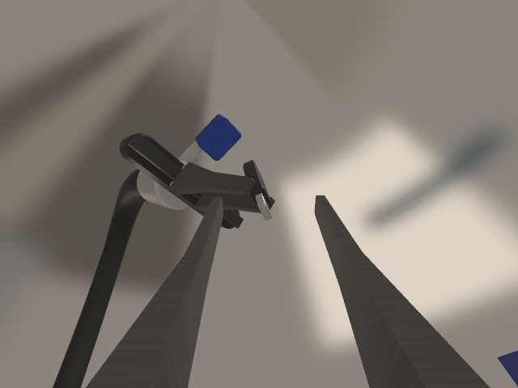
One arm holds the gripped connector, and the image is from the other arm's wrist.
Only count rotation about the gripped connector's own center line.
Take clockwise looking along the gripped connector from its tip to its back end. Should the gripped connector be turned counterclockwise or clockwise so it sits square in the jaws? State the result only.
counterclockwise
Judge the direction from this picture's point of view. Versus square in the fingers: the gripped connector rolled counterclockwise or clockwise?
clockwise
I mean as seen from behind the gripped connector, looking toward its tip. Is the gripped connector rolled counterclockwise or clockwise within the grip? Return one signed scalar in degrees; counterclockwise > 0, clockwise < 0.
+16
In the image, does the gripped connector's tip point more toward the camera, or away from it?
toward
